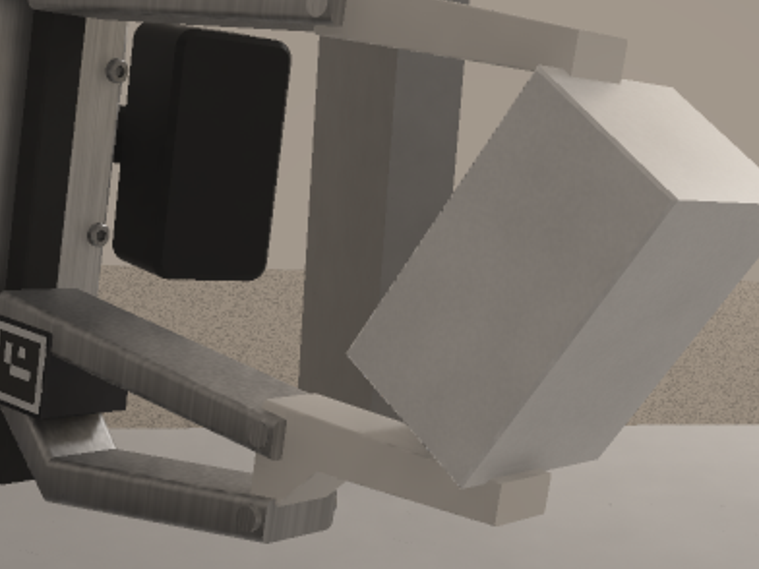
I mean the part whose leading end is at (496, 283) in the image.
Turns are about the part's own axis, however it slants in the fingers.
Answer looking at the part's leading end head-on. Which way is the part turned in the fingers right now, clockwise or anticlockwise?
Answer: Clockwise
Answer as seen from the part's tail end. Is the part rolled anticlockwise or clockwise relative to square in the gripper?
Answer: Anticlockwise
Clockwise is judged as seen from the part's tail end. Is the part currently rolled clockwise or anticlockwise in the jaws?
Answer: Anticlockwise
